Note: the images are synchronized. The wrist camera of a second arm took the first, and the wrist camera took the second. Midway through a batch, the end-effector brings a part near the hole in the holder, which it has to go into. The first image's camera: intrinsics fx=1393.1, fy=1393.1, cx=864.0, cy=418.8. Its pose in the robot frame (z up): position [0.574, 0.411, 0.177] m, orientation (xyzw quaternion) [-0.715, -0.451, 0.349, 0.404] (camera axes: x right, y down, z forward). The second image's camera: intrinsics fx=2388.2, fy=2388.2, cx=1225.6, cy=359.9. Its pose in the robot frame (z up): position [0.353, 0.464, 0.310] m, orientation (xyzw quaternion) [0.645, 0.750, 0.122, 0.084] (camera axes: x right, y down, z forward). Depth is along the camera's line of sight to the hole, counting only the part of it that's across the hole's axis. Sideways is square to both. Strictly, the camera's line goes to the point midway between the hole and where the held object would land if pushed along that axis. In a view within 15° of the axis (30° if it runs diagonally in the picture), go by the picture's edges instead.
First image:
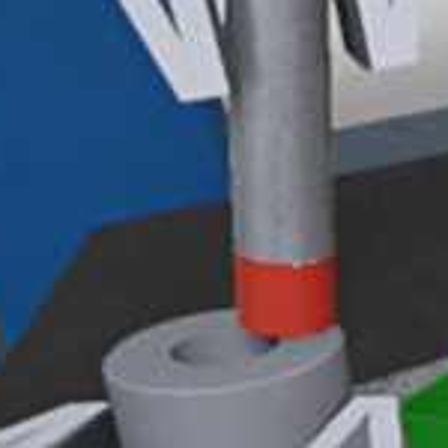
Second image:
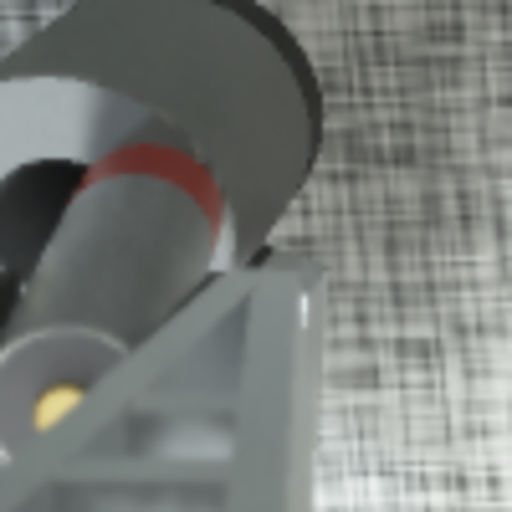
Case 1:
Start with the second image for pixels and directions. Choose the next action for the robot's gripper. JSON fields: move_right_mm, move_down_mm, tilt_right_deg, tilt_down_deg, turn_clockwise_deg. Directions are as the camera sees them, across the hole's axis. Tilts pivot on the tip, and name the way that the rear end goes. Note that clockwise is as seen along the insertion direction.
{"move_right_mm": -7.0, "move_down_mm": 1.7, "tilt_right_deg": -8, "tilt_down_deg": 0, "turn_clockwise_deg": 0}
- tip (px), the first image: (287, 324)
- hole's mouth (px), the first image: (225, 346)
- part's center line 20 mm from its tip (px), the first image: (281, 153)
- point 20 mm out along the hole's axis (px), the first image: (190, 172)
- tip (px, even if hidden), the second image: (151, 208)
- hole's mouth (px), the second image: (63, 229)
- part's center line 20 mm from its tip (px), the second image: (118, 287)
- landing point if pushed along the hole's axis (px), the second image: (153, 205)
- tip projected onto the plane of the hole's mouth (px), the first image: (288, 330)
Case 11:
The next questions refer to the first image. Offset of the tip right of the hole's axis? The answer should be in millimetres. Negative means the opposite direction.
6.8
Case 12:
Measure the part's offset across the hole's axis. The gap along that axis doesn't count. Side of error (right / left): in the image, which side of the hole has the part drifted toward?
Right
